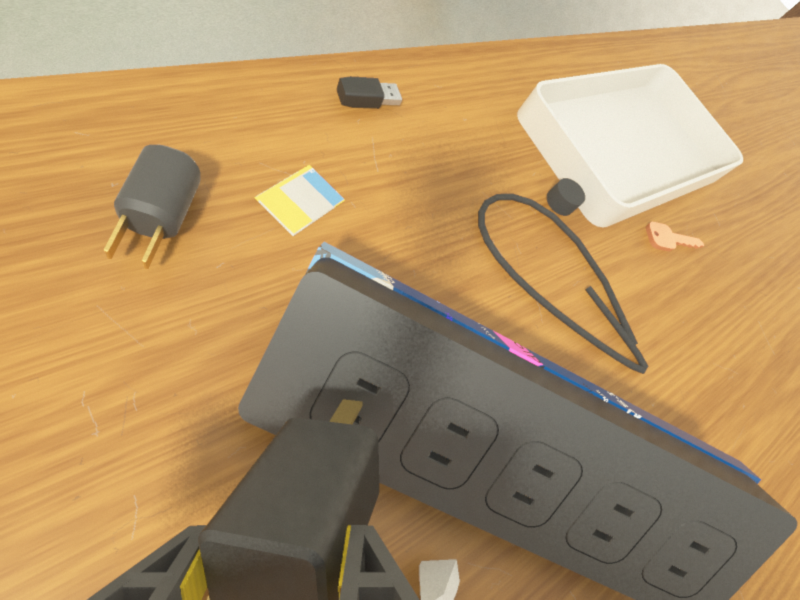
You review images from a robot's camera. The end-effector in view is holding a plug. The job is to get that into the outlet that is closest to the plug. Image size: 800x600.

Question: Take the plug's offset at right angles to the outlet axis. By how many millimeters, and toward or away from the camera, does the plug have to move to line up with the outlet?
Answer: 3 mm toward the camera.

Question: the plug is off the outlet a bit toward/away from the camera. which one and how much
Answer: away, 3 mm

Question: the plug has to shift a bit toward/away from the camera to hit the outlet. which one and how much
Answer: toward, 3 mm

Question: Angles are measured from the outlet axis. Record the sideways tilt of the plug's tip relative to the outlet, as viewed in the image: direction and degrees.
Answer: Right, 11.5°

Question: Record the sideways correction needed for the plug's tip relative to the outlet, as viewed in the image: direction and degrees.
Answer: Left, 11.5°

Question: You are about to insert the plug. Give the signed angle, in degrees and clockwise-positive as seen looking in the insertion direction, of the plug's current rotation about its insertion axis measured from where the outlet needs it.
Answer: -28.5°

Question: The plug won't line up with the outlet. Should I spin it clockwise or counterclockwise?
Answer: Spin it 28.5° clockwise.

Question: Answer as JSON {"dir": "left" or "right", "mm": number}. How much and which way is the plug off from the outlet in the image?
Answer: {"dir": "left", "mm": 1}

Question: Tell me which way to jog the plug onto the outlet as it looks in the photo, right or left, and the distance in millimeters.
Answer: Right, 1 millimeter

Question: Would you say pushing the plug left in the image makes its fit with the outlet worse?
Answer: Yes

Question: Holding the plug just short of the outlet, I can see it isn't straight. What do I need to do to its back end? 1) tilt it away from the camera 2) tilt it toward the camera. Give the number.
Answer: 2

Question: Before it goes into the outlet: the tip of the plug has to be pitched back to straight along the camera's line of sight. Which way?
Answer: Away from the lens
